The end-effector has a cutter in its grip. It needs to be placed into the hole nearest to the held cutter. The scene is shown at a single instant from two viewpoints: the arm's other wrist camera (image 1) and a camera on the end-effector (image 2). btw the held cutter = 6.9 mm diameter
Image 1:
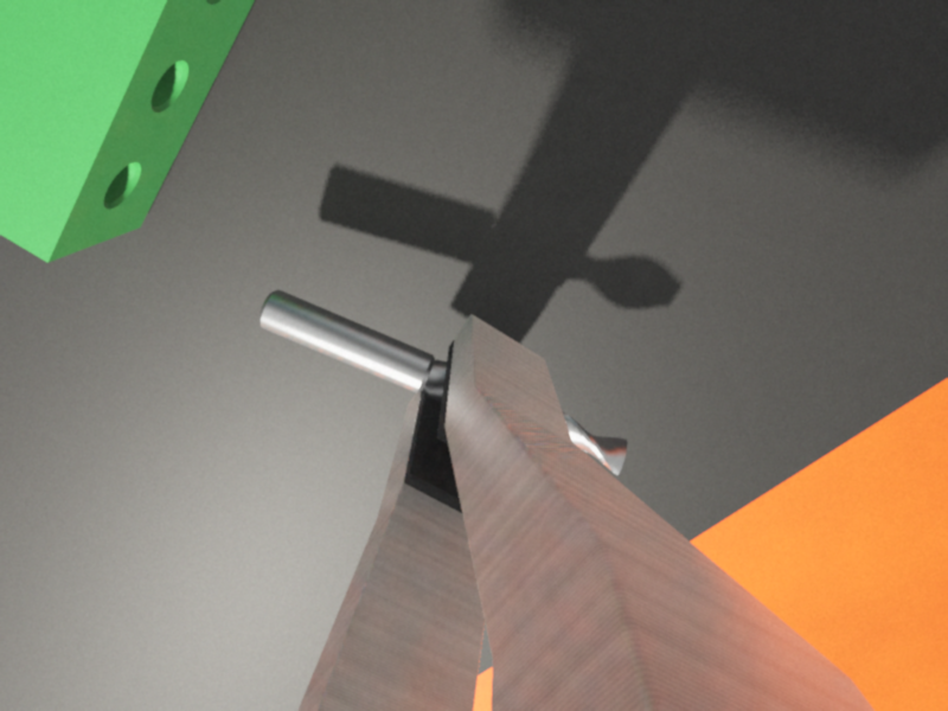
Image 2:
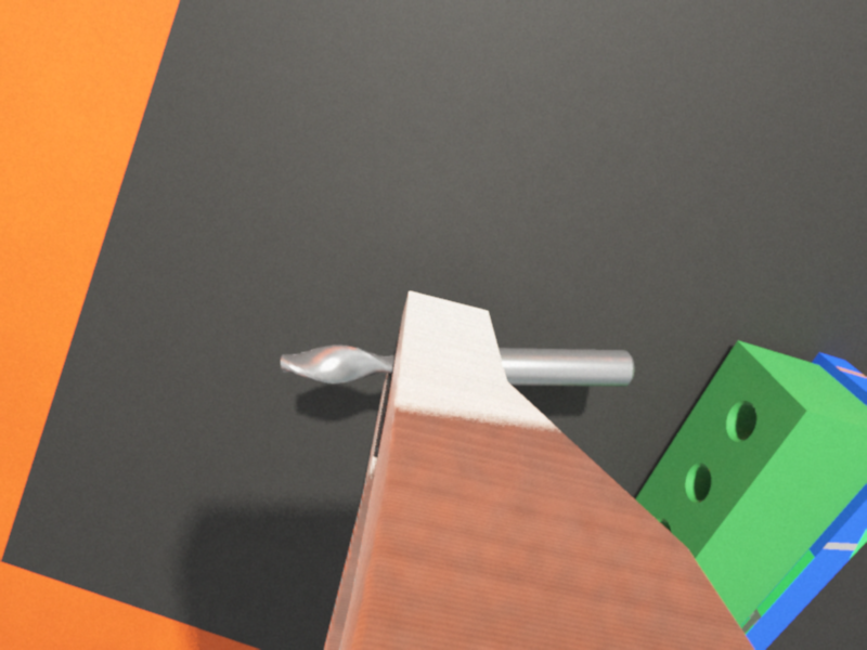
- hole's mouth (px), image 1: [122, 185]
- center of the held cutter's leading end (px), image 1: [267, 307]
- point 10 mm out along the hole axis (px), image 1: [182, 224]
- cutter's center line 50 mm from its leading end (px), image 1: [546, 425]
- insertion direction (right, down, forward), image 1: [-0.81, -0.54, -0.21]
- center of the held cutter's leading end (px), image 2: [627, 368]
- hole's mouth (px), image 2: [741, 421]
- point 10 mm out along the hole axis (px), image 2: [696, 408]
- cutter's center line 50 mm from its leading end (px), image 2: [362, 364]
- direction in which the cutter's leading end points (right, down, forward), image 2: [0.99, 0.02, 0.11]
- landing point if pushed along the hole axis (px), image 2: [752, 404]
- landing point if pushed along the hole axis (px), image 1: [111, 208]
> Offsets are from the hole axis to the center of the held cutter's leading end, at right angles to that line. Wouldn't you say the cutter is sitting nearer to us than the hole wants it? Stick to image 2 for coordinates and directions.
Yes
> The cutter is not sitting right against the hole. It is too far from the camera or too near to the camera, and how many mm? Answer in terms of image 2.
Too near to the camera, by 2 mm.
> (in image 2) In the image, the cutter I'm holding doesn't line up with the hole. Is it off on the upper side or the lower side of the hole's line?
upper
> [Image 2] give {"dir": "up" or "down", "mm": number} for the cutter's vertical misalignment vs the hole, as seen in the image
{"dir": "up", "mm": 4}
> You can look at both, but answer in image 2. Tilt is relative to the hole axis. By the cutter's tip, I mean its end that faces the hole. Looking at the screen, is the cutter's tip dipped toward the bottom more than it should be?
No
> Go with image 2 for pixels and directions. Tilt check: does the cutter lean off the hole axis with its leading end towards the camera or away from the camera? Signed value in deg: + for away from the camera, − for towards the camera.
-1
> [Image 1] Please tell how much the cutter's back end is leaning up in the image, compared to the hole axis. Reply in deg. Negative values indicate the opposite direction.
10
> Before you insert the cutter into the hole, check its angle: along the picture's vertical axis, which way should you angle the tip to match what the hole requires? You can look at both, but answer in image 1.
Up
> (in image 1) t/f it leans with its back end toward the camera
true
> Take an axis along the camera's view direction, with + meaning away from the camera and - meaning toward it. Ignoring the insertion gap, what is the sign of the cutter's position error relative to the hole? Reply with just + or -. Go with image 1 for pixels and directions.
+
